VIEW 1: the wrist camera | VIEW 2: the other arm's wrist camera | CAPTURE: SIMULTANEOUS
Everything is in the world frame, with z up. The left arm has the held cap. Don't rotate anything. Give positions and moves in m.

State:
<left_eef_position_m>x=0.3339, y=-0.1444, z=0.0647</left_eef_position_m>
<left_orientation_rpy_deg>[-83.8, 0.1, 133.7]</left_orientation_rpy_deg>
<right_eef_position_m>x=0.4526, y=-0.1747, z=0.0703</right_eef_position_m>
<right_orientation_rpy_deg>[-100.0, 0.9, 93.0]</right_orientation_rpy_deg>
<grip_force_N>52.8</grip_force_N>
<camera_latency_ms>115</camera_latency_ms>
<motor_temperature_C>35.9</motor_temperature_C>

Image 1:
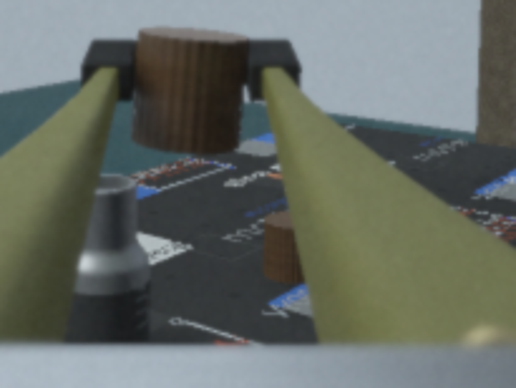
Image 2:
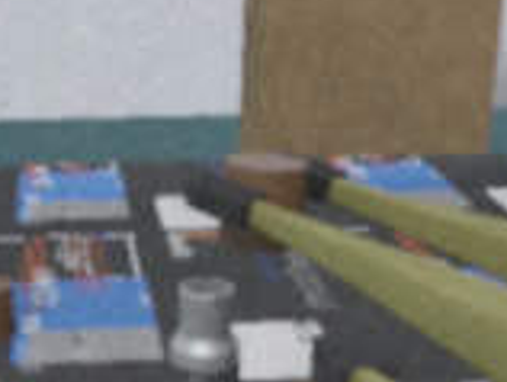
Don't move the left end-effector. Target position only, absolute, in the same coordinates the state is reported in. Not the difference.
x=0.3339, y=-0.1444, z=0.0647
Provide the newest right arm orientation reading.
[-100.0, 0.9, 93.0]
